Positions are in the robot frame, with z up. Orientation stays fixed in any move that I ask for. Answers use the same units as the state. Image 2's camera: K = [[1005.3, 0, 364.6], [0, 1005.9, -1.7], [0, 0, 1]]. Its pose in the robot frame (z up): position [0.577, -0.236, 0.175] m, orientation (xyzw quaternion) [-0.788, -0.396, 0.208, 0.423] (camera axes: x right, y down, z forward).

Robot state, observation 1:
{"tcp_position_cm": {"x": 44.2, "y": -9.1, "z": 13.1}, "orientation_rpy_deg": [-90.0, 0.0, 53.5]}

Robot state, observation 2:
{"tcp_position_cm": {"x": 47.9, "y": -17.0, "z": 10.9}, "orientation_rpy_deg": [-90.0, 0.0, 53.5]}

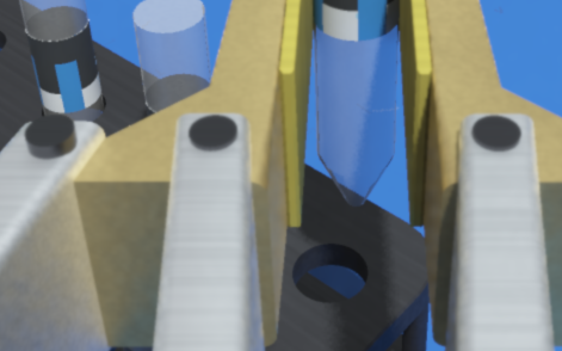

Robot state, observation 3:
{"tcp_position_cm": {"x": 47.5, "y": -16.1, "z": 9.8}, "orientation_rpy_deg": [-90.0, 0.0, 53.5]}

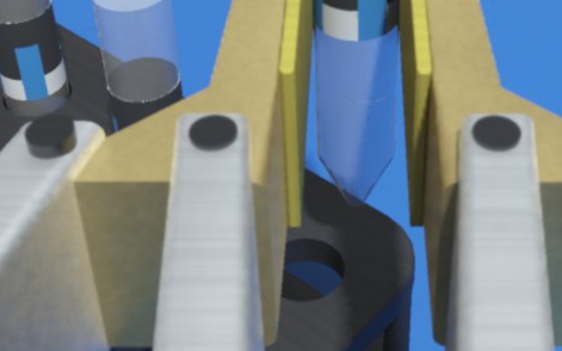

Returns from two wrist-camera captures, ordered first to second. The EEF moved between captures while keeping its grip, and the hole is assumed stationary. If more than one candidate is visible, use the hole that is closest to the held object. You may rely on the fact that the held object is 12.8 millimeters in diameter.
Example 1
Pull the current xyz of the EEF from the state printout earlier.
{"x": 47.5, "y": -16.1, "z": 9.8}

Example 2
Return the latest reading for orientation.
[-90.0, 0.0, 53.5]

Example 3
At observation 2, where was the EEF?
{"x": 47.9, "y": -17.0, "z": 10.9}
